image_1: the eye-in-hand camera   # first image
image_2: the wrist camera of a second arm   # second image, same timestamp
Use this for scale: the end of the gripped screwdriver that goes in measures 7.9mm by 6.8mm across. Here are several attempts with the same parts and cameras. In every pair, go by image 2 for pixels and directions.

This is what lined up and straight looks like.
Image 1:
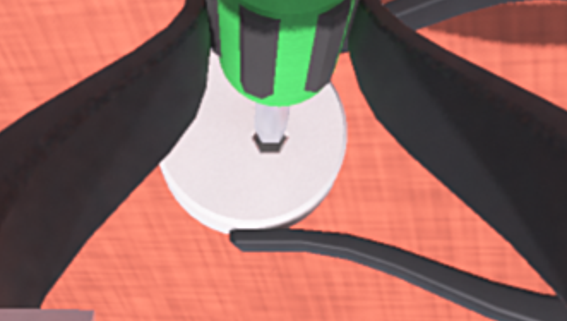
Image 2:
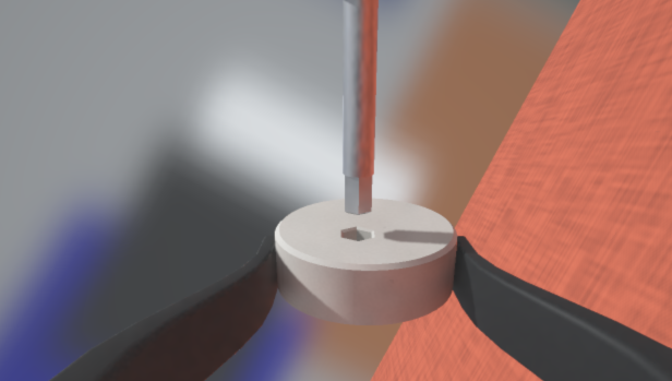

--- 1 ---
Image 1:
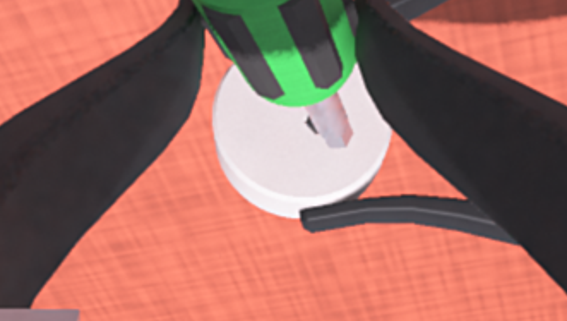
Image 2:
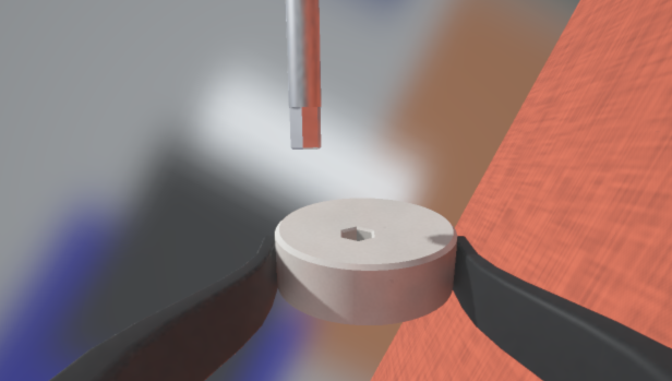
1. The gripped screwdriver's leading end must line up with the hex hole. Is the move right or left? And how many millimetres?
13 mm right
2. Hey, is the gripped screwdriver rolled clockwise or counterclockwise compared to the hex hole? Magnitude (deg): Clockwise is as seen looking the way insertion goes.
9.0 deg clockwise
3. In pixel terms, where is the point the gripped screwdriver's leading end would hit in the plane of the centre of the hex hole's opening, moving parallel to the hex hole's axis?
[308, 233]
